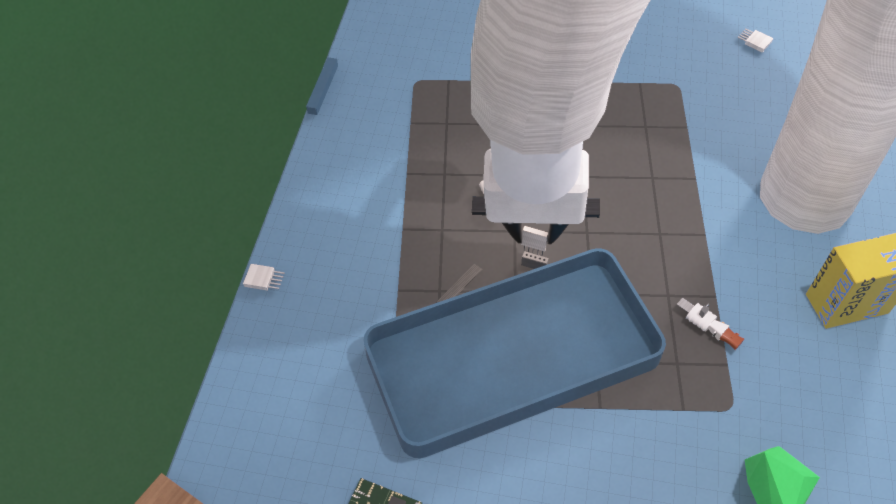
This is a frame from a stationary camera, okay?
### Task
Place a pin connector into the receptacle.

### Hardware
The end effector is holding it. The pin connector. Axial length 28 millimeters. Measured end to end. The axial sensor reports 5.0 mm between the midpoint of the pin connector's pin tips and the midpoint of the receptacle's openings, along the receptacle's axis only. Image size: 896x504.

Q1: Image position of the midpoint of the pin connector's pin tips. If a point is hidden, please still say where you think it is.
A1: (532, 252)
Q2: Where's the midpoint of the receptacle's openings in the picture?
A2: (535, 257)
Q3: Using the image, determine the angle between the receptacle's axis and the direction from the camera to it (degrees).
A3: 35 deg
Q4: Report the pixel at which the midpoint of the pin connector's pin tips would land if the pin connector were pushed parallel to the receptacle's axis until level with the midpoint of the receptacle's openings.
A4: (532, 256)
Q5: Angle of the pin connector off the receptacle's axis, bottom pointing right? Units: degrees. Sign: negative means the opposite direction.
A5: 0
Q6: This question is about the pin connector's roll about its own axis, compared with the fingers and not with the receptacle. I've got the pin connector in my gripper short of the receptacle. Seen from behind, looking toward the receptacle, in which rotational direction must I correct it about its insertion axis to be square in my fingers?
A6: Counter-clockwise
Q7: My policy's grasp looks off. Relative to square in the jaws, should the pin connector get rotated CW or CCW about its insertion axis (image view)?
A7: CCW
